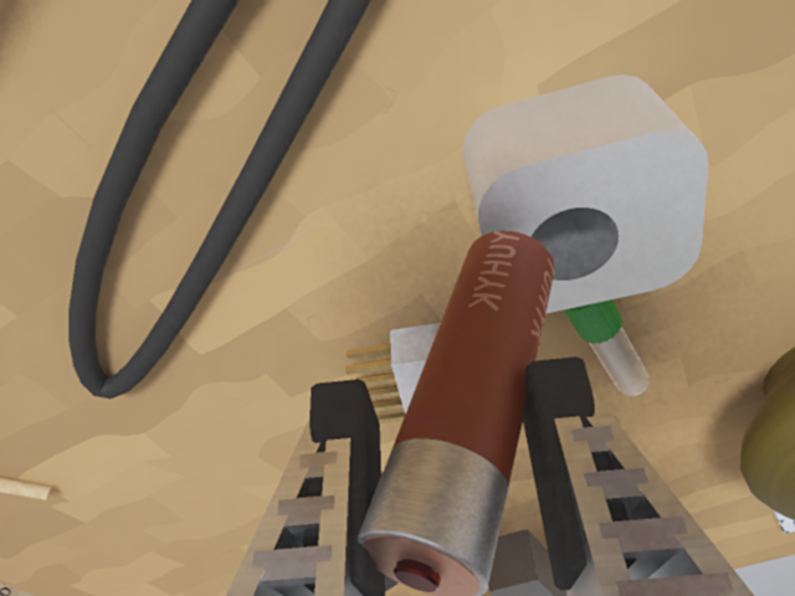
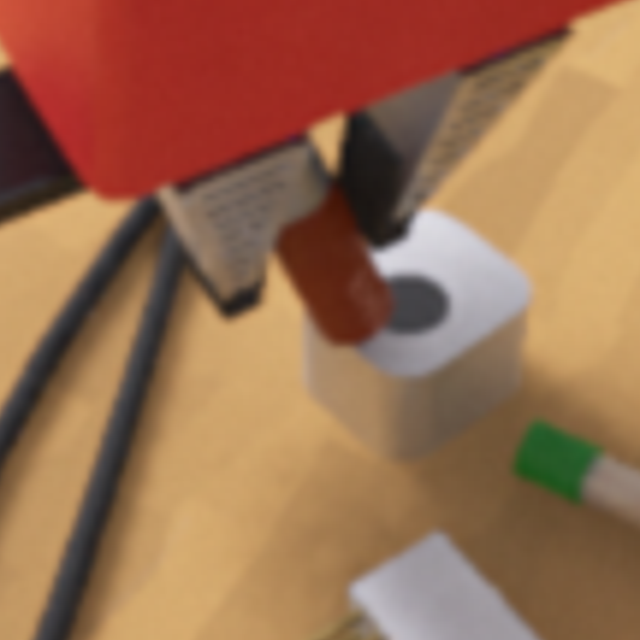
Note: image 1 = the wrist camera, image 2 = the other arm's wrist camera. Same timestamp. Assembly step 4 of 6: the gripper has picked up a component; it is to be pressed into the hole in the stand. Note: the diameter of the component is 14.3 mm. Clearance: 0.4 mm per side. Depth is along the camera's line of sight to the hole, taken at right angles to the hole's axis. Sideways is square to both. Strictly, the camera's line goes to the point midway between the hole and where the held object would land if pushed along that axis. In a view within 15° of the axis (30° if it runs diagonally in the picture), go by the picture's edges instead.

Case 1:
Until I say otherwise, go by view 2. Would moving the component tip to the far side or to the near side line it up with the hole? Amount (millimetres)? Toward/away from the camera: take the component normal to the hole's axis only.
Far side, 5.8 mm

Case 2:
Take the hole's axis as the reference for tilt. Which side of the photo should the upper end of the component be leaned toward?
The right.

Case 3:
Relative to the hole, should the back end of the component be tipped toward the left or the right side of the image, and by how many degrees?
Toward the right side, 16 degrees

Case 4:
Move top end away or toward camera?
away

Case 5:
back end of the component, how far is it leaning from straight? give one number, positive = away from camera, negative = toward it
-13°

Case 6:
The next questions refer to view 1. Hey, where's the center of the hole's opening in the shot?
(572,245)

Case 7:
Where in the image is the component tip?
(510,264)

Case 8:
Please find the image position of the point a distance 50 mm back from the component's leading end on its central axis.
(419,569)

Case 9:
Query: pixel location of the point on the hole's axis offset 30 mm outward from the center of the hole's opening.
(631,385)

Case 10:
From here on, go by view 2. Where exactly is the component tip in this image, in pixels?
(353,311)

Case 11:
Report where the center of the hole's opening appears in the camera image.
(408,303)

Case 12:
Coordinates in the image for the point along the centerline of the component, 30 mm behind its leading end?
(302,215)

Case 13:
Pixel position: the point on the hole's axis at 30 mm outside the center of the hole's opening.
(413,175)

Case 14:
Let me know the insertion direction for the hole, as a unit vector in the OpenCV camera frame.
[-0.04, 0.84, 0.54]

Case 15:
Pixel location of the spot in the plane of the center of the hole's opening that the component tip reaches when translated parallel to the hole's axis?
(353,326)

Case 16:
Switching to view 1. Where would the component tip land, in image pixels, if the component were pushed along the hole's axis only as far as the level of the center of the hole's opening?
(506,250)

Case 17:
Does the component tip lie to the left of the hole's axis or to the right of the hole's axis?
Left
